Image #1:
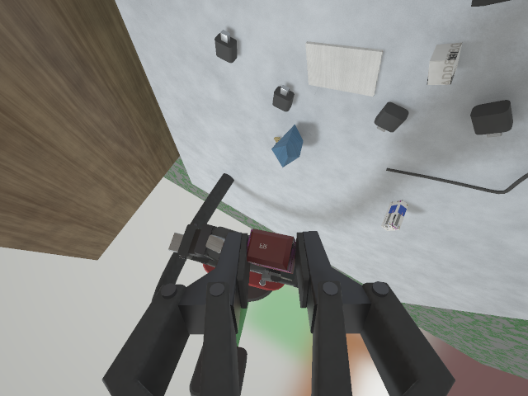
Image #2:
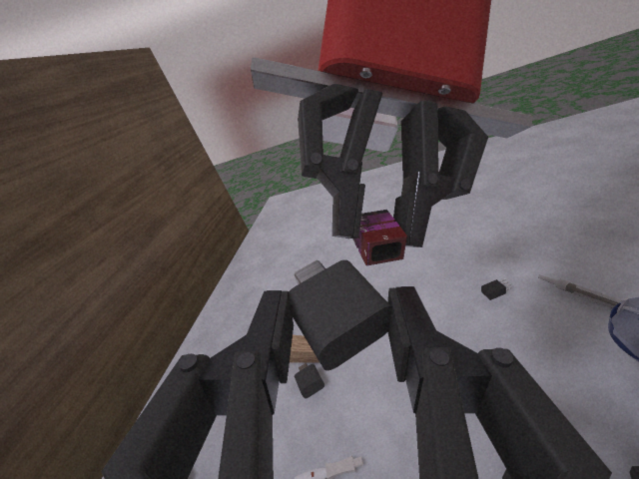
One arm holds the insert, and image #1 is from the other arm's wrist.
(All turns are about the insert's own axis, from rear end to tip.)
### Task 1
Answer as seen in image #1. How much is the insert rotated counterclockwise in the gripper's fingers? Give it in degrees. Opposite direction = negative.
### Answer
-7

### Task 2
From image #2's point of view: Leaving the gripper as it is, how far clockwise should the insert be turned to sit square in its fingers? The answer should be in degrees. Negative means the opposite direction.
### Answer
+7
